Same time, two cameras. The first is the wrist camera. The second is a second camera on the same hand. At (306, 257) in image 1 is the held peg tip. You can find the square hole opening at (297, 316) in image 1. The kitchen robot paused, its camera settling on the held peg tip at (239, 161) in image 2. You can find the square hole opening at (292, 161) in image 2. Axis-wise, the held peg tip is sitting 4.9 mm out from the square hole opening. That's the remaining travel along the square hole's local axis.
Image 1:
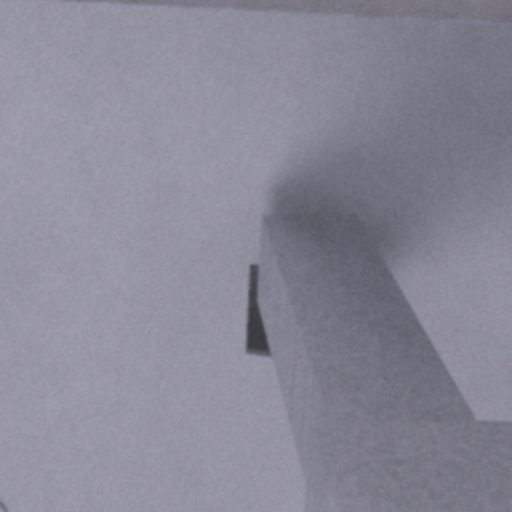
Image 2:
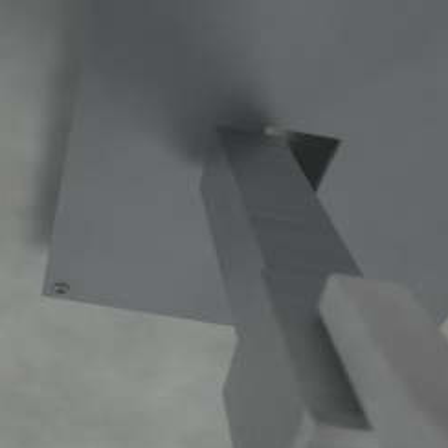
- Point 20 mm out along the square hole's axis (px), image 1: (280, 369)
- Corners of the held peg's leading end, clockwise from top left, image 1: (261, 213), (356, 213), (349, 299), (256, 299)
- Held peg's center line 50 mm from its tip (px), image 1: (372, 420)
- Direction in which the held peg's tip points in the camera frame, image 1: [0.00, -0.36, 0.93]
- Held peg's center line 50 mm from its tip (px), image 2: (287, 279)
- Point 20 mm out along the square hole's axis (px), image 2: (304, 220)
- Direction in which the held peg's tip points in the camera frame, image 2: [0.00, -0.36, 0.93]
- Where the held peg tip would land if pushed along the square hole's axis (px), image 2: (238, 147)
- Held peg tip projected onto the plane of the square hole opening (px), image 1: (309, 246)
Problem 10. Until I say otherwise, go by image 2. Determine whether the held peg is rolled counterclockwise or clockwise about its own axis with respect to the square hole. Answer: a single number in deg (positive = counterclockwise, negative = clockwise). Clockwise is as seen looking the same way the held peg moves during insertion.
0.0
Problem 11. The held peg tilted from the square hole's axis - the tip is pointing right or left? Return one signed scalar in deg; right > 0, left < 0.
-7.5
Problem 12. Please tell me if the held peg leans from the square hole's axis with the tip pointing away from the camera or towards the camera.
Away
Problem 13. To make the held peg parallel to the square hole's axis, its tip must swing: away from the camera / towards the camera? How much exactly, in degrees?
Towards, 15.7 deg
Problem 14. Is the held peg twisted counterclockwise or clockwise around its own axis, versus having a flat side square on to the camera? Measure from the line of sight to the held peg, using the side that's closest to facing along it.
Clockwise
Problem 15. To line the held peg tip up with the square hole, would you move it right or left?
Right
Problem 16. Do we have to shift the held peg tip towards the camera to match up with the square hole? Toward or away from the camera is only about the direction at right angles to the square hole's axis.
No
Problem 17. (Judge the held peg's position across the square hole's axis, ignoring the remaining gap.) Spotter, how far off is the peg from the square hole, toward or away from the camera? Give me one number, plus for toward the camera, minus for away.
+7.0 mm
